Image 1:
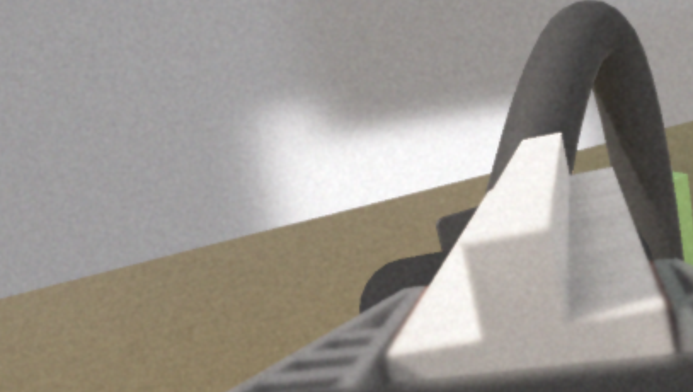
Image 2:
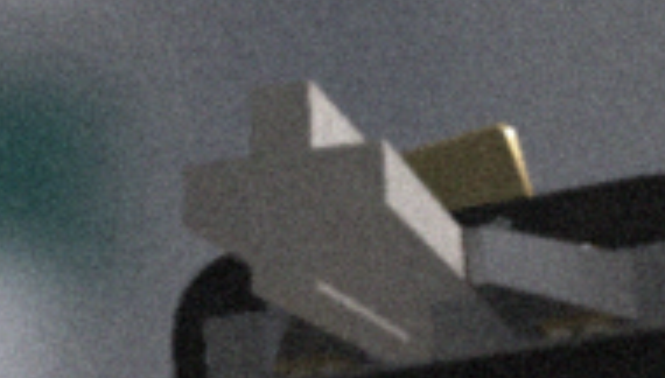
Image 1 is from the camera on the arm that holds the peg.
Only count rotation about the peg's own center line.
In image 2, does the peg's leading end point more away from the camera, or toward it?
Toward
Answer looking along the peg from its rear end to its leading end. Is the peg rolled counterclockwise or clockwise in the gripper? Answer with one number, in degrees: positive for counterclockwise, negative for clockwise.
4
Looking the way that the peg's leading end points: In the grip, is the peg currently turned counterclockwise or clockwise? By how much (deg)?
Counterclockwise, 4°
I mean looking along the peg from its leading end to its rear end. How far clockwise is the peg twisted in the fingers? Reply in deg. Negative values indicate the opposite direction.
4
